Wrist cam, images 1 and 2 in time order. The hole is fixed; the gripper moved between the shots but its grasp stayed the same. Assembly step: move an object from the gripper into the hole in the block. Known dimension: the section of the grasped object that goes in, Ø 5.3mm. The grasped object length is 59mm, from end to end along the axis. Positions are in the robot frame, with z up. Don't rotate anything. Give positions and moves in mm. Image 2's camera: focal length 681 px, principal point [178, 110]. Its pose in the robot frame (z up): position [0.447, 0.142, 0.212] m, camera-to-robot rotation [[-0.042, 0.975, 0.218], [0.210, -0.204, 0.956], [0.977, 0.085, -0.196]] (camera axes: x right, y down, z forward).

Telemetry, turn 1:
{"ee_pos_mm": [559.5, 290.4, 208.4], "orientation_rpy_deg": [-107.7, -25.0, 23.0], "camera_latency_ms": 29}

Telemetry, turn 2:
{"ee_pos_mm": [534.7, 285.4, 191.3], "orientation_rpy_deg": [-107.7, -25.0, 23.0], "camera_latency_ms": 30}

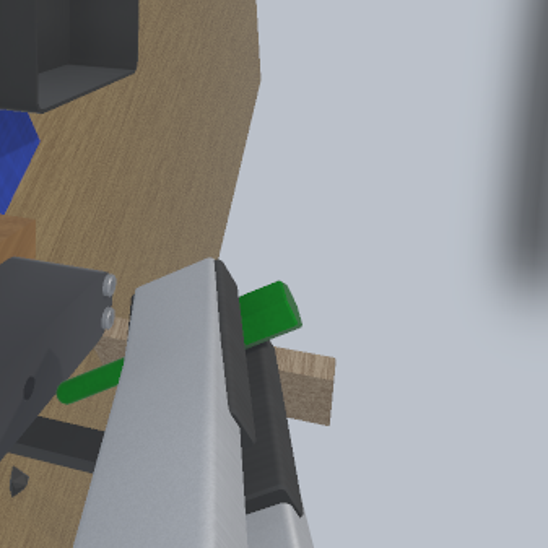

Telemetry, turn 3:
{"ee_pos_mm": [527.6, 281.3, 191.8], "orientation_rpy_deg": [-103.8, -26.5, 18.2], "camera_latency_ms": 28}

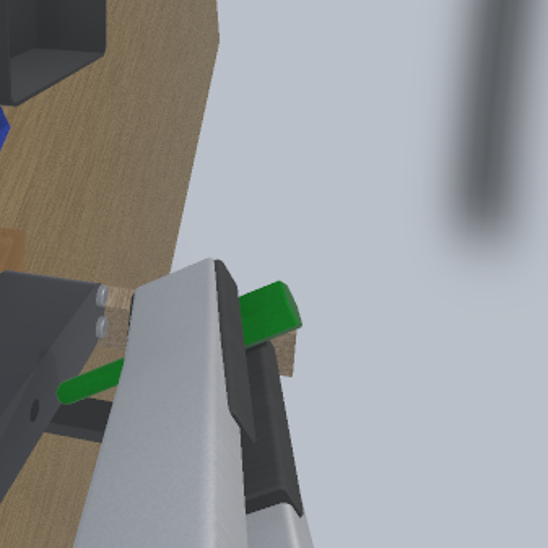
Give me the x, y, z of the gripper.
[527.6, 281.3, 191.8]
